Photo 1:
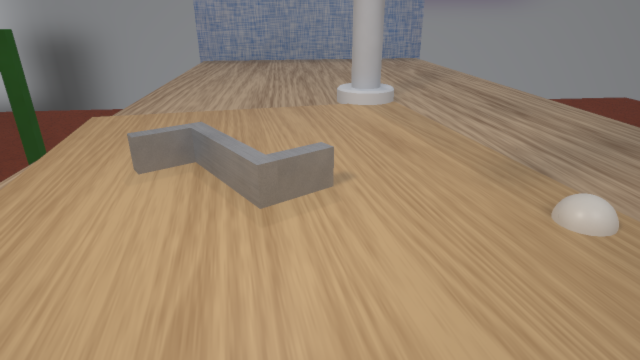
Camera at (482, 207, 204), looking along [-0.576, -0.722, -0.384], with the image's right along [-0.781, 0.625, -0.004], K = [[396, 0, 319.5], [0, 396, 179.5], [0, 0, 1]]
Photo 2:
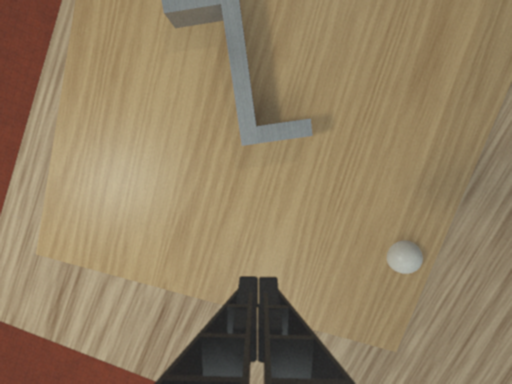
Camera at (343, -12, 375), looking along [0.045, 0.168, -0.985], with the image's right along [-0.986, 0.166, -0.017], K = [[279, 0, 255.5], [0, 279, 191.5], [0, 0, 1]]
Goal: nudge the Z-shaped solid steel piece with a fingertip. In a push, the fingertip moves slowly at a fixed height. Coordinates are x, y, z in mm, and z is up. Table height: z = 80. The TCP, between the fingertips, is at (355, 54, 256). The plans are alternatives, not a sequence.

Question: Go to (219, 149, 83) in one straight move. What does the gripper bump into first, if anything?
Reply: The dome

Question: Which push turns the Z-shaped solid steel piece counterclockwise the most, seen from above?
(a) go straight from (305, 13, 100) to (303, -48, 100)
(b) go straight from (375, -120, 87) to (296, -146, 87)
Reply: (a)

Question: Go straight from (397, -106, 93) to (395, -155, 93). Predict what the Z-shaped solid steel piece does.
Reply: It slides, and turns clockwise by about 10° (seen from above).

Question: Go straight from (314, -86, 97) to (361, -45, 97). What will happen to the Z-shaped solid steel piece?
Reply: It slides, and turns clockwise by about 20° (seen from above).

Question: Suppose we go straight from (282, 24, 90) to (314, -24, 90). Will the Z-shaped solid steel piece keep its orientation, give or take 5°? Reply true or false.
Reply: true

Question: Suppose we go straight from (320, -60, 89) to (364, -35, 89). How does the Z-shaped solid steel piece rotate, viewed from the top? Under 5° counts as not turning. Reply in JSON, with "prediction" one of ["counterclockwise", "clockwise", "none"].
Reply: {"prediction": "clockwise"}

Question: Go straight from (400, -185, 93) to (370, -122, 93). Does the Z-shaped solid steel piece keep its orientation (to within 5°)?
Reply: Yes

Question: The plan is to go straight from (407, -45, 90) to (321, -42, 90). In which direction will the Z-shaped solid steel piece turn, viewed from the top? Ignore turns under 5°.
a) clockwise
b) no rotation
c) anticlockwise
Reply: c

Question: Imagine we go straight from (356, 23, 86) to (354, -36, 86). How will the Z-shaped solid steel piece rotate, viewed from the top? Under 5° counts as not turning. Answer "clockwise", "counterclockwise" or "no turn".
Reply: no turn

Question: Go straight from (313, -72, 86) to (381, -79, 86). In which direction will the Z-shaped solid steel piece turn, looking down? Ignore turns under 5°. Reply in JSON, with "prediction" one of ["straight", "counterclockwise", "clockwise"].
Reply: {"prediction": "clockwise"}

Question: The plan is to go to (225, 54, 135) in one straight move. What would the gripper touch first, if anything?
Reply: Nothing

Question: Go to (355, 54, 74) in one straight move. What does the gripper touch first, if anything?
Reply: The table

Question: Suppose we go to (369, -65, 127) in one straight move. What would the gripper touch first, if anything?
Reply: Nothing
